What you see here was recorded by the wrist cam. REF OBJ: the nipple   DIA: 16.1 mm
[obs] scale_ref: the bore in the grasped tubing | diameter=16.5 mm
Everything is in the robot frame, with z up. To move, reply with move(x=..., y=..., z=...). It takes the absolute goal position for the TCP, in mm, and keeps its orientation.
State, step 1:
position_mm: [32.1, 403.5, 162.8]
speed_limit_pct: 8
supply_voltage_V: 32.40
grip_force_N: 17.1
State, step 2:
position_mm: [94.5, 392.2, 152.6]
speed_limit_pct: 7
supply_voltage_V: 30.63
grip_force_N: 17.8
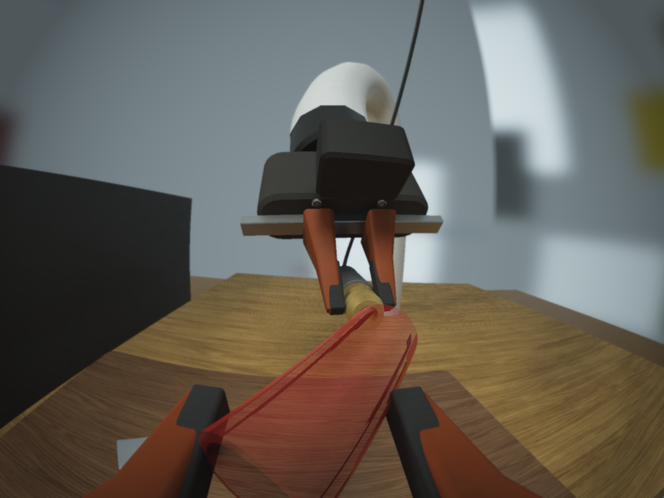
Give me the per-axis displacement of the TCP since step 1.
[62.4, -11.3, -10.2]
